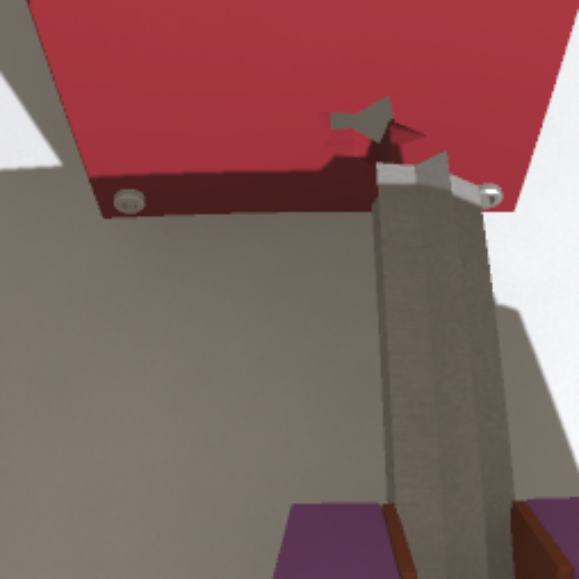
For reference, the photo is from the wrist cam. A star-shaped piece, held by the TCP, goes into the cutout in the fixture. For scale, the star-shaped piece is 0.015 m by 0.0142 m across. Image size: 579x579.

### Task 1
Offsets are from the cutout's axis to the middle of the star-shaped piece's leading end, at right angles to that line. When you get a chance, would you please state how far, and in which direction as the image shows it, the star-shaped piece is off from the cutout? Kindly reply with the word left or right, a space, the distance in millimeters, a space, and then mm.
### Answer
right 7.0 mm

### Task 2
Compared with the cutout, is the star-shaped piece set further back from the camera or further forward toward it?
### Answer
Further back

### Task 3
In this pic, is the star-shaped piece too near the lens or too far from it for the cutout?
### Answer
Too far

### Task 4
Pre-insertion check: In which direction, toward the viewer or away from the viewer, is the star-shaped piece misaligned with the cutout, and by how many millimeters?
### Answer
Away from the viewer, 1.9 mm
